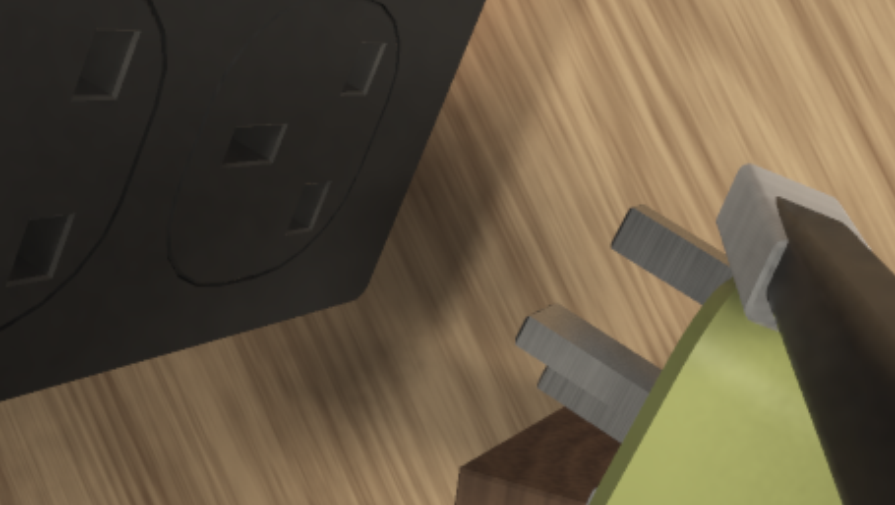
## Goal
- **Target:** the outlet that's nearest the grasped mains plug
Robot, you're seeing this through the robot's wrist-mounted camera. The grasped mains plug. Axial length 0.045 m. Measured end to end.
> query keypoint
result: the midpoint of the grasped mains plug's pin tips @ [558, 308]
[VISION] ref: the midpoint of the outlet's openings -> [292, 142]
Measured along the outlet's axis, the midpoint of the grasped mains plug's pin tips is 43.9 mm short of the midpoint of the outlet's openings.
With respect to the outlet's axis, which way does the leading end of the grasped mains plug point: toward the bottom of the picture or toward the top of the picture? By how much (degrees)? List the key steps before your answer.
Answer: Leading end at [558, 308]
30 mm back along its center line: [761, 438]
If it were straight, that would be at [764, 429]
The difference has a component of 10.2 px toward the bottom of the picture
At about 8.45 px/mm, that's 10.2 / 8.45 = 1.2 mm
Its rear end leans asin(1.2 / 30) = 2° that way, so its leading end points toward the top of the picture
Final answer: Up, 2°

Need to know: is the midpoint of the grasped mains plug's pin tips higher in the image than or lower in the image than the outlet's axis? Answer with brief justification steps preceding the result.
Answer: Leading end at [558, 308], outlet at [292, 142]
Gap along the axis ≈ 43.9 mm
Pushed straight in, it lands at [288, 151]
Its miss has a component of 9.7 px toward the bottom of the picture
Scale that way ≈ 7.58 px/mm
Offset = 9.7 / 7.58 = 1.3 mm
Final answer: Lower

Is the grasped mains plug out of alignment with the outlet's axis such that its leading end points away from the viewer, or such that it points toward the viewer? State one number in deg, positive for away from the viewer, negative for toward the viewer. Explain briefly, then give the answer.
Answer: If it were straight, the grasped mains plug would be seen about 72° from end-on
It's seen about 76° from end-on
Its rear end leans 76 - 72 = 4° away from the viewer, so its leading end points toward the viewer
Final answer: -4
